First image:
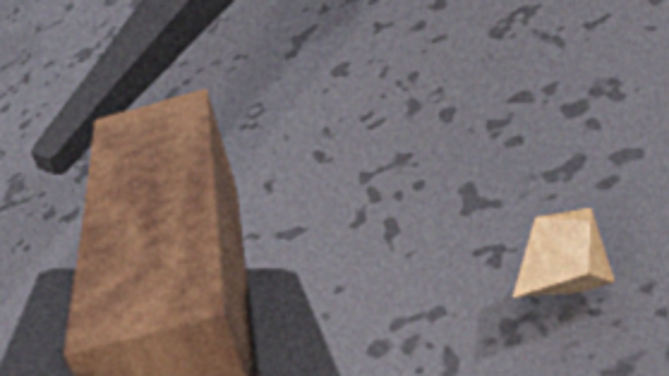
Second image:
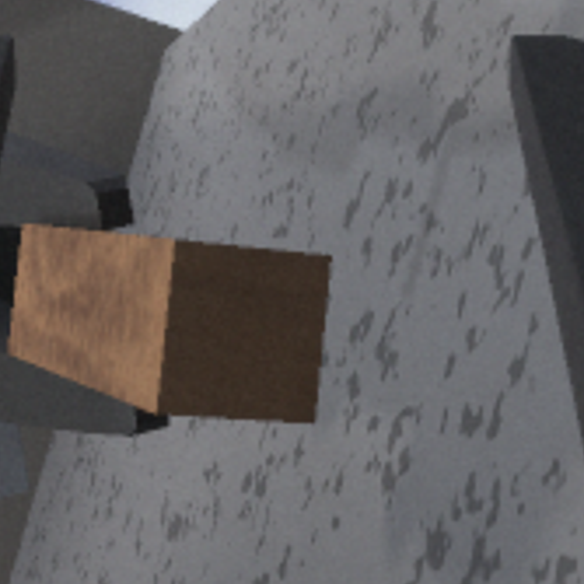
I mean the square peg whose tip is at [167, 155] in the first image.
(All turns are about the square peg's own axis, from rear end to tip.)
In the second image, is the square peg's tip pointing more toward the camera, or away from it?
toward

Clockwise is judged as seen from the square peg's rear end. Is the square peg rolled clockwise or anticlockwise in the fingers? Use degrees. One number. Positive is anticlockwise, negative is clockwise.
+17.1

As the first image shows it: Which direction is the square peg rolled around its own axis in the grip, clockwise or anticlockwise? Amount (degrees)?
17.1° anticlockwise
